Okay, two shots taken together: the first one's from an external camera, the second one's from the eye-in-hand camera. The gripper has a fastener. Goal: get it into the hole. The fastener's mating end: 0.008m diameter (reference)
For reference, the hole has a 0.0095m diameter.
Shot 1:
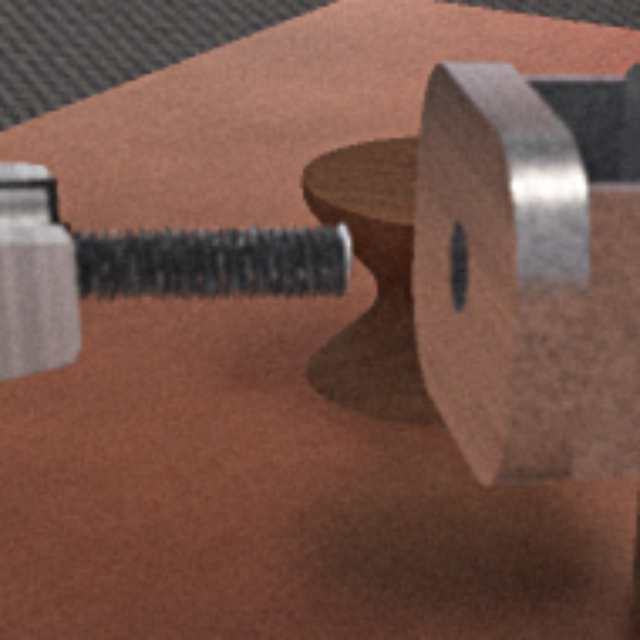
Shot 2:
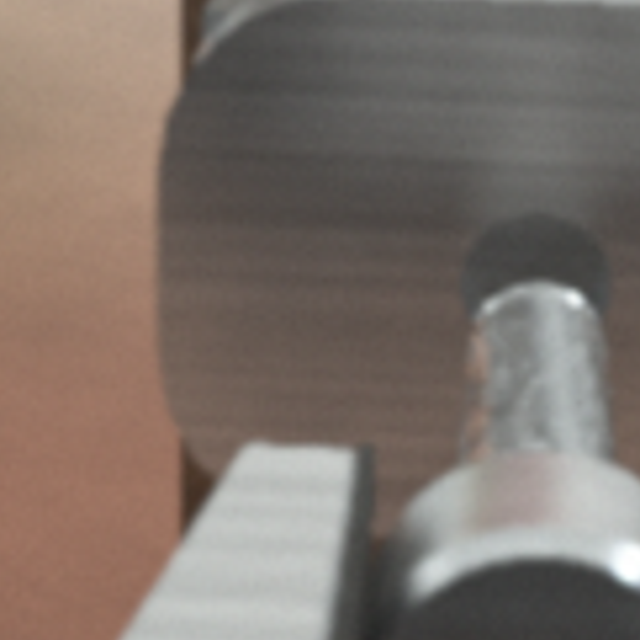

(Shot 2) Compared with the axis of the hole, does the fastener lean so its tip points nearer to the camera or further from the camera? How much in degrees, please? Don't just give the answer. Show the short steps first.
Tip at (537, 346)
30 mm back along its center line: (539, 603)
If it were straight, that would be at (539, 603)
The difference has a component of 0.0 px nearer to the camera
At about 20.14 px/mm, that's 0.0 / 20.14 = 0.0 mm
Its tail end leans asin(0.0 / 30) = 0° that way
=> 0°
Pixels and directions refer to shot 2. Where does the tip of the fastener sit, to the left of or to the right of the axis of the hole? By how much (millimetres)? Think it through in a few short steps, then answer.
Tip at (537, 346), hole at (536, 285)
Gap along the axis ≈ 11.8 mm
Pushed straight in, it lands at (536, 274)
Its miss has a component of 0.8 px to the right
Scale that way ≈ 15.93 px/mm
Offset = 0.8 / 15.93 = 0.1 mm
=> Right, 0.1 mm
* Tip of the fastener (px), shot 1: (345, 262)
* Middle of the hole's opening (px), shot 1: (458, 267)
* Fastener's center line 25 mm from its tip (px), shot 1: (100, 265)
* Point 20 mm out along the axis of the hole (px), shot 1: (265, 270)
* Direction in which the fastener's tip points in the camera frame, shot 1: [0.99, -0.02, 0.16]
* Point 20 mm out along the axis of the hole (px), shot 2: (537, 417)
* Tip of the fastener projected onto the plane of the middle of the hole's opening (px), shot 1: (459, 260)
